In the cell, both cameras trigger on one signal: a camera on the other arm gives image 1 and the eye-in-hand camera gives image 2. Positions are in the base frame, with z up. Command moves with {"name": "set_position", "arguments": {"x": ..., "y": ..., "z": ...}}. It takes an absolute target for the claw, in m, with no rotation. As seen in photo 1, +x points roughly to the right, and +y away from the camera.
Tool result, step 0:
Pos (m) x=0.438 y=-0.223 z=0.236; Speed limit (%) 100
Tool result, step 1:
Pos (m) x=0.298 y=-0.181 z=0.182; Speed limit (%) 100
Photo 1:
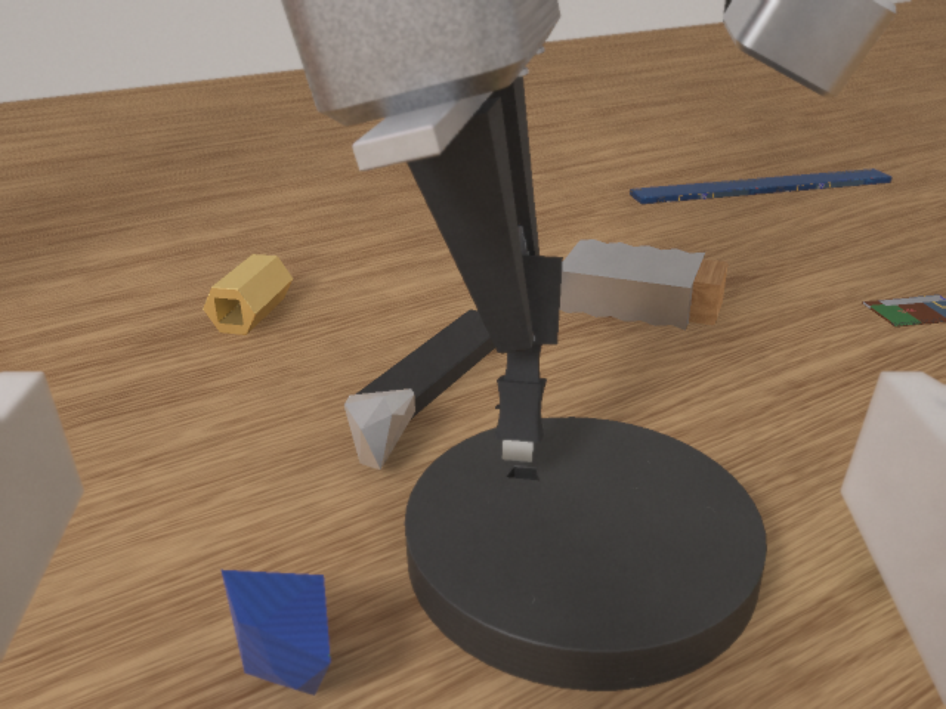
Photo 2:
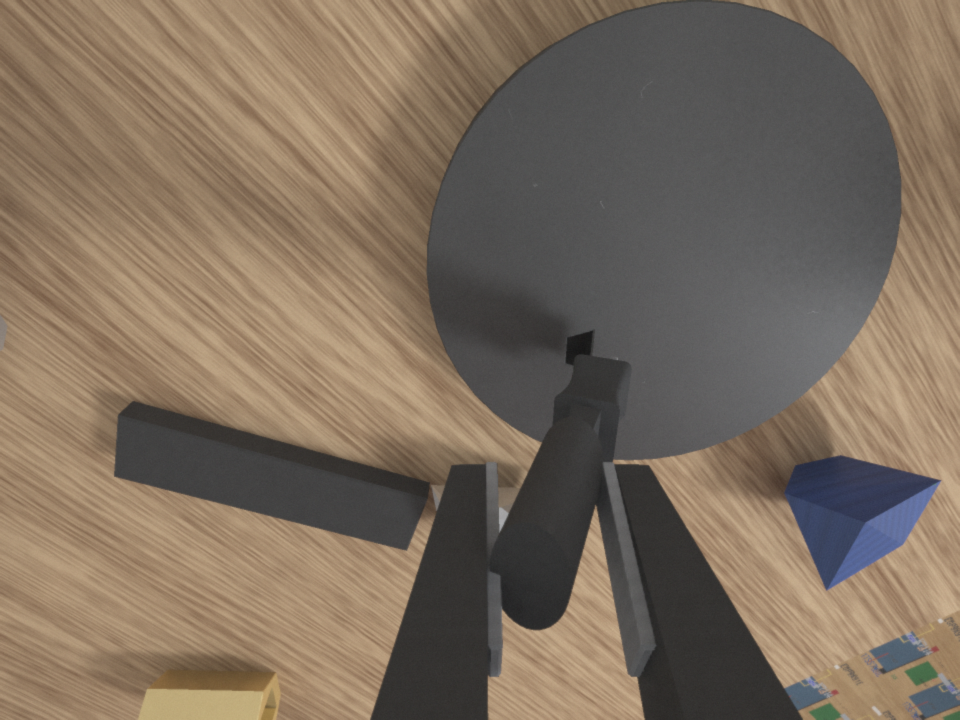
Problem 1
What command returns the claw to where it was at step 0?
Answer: {"name": "set_position", "arguments": {"x": 0.438, "y": -0.223, "z": 0.236}}
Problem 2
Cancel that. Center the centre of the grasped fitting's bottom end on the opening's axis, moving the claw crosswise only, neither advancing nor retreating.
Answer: {"name": "set_position", "arguments": {"x": 0.301, "y": -0.177, "z": 0.182}}
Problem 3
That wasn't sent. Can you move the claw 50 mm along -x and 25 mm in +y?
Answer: {"name": "set_position", "arguments": {"x": 0.248, "y": -0.156, "z": 0.182}}
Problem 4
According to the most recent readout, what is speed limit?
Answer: 100%
